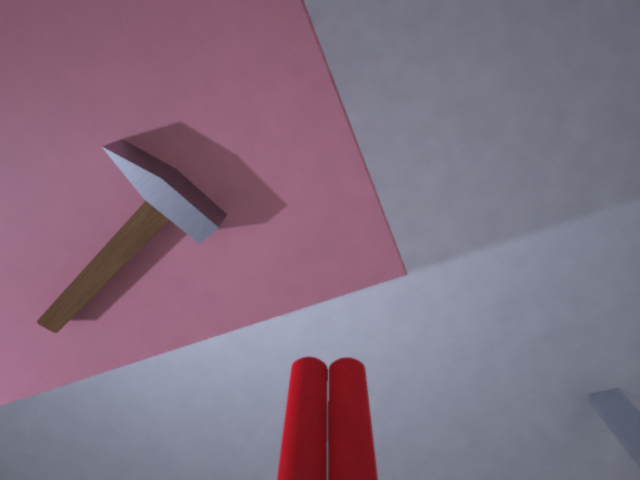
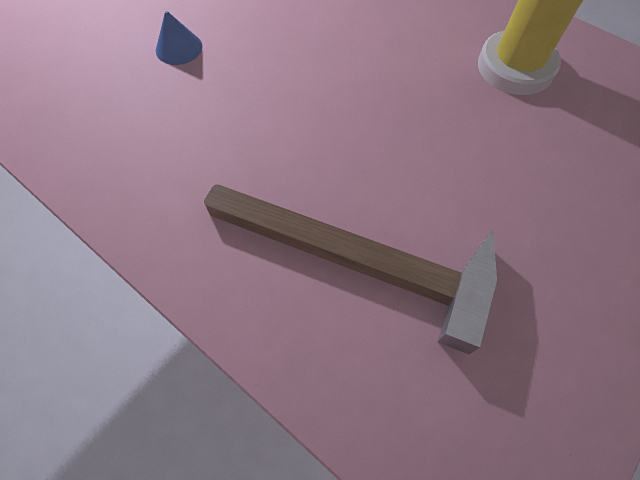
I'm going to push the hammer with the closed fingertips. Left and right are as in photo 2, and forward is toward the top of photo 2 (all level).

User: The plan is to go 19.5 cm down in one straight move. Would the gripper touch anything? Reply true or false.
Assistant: false
